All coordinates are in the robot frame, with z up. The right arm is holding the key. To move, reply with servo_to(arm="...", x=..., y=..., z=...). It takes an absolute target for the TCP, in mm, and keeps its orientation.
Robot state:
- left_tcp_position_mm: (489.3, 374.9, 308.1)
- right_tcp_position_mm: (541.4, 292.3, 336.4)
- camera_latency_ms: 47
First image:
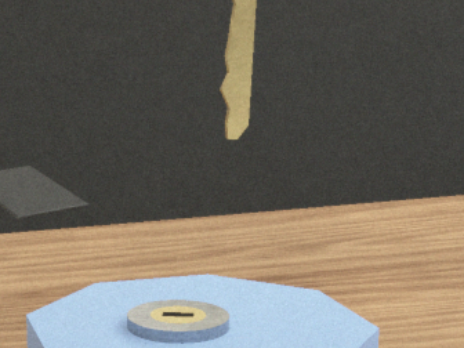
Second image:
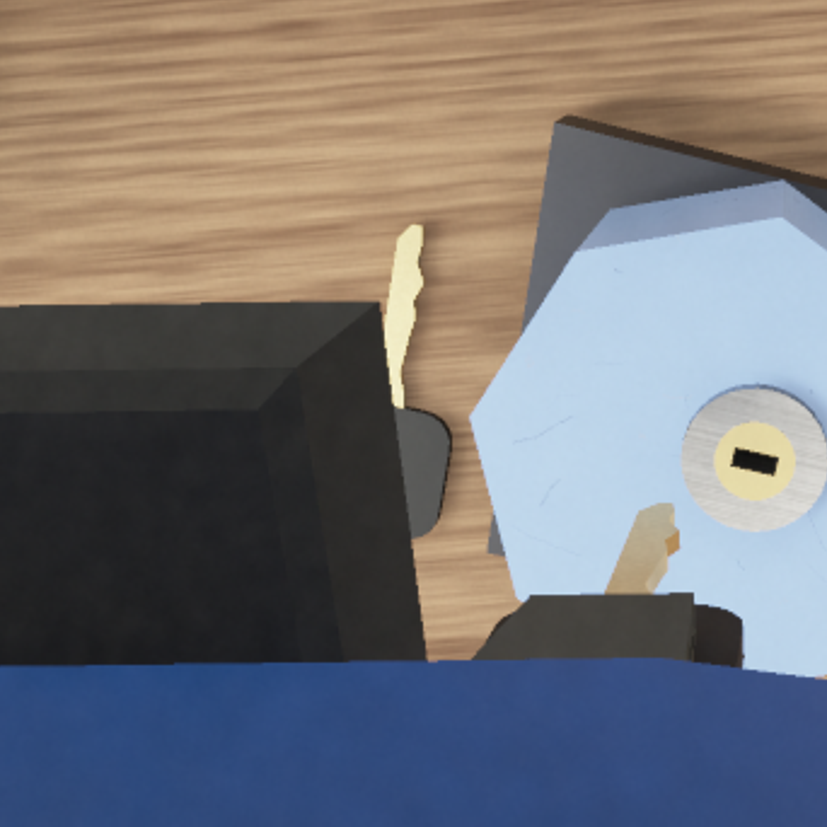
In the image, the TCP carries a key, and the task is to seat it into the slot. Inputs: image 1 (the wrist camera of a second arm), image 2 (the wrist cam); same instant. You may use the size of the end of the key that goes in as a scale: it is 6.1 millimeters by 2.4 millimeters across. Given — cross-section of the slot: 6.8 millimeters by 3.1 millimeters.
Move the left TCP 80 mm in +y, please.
servo_to(arm="left", x=489.3, y=454.9, z=308.1)
